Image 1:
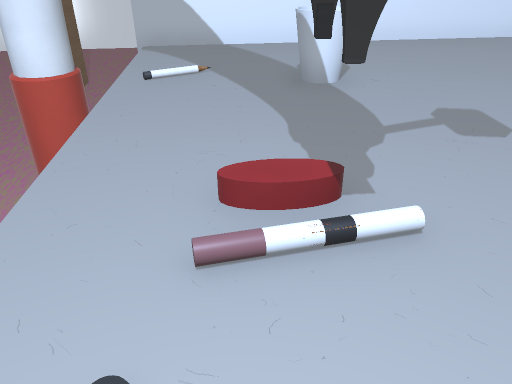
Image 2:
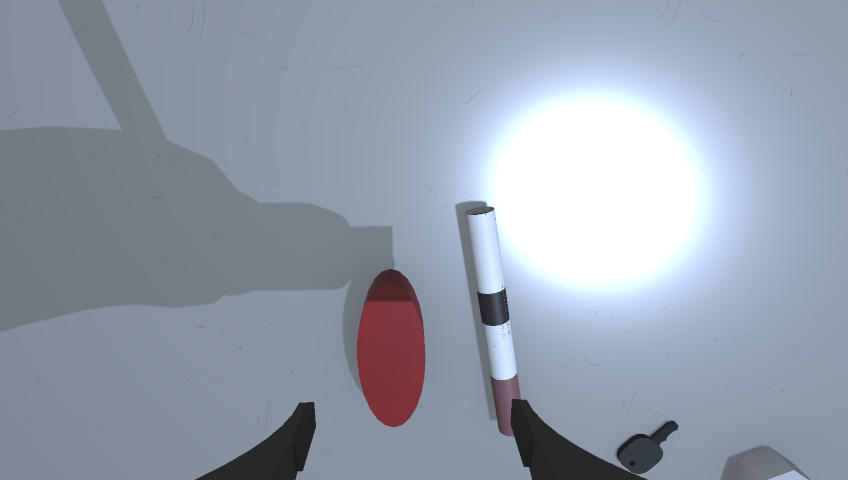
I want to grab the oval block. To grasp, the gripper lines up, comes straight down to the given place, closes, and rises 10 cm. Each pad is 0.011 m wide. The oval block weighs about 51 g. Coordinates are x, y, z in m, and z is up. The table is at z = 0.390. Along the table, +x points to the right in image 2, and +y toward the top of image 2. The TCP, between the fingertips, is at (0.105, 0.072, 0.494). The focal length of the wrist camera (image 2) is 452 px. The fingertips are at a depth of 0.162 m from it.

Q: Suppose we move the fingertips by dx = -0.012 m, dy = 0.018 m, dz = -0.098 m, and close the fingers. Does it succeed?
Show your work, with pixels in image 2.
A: Open fingertips: (328, 270) and (454, 269)
Their height above the table: 0.006 m
Way in: clear.
The fingers overlap it by 0.015 m from their tips.
They only catch its edge, so the first finger pushes it aside.
Answer: No.
